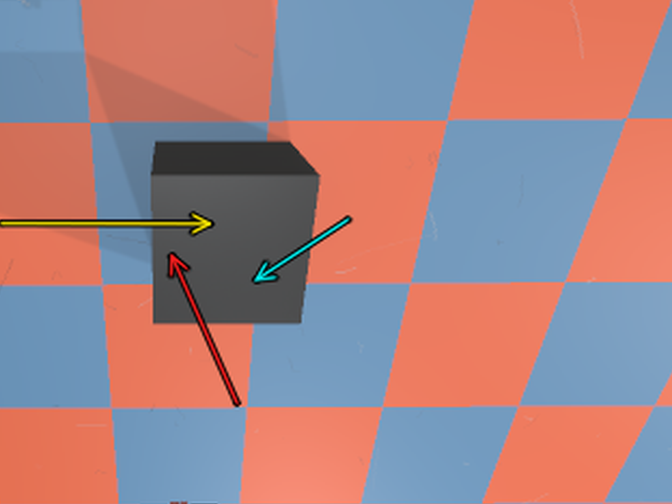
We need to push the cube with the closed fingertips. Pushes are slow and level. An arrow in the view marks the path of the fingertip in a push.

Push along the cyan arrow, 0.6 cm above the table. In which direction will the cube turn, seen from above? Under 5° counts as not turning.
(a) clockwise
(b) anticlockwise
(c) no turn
a
